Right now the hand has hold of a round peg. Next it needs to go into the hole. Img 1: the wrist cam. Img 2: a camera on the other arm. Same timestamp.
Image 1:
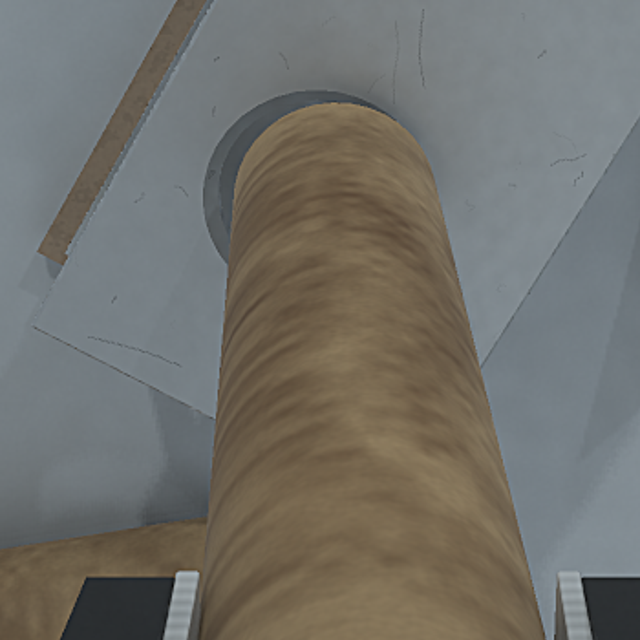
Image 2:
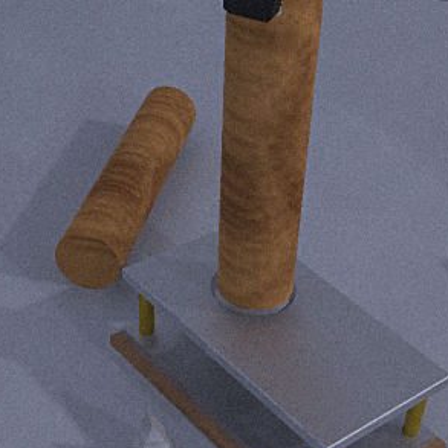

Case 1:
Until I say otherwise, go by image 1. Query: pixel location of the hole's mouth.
(317, 200)
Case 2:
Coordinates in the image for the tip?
(335, 199)
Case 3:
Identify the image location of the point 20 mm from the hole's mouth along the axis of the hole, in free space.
(311, 260)
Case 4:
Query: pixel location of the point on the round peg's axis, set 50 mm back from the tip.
(349, 378)
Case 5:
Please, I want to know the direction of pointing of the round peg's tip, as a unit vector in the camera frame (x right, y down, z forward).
[-0.08, -0.29, 0.95]
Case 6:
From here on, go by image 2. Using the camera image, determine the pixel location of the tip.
(255, 284)
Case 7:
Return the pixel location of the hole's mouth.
(253, 287)
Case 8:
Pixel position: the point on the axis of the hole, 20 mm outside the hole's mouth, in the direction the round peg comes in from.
(258, 235)
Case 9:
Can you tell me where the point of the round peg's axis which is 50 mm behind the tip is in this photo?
(264, 145)
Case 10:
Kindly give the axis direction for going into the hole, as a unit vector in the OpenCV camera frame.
[-0.09, 0.73, 0.68]
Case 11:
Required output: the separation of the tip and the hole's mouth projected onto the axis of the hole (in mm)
3 mm
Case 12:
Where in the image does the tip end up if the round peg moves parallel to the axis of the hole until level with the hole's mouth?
(254, 292)
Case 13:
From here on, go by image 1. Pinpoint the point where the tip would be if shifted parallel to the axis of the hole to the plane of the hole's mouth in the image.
(336, 191)
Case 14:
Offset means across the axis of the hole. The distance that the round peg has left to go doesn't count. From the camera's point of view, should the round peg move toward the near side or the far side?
Toward the far side.
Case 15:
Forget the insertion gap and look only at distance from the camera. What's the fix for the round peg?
Move it away from the camera.
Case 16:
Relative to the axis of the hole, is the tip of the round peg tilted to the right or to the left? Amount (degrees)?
Left, 3°
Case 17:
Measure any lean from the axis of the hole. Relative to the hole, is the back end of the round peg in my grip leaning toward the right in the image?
Yes
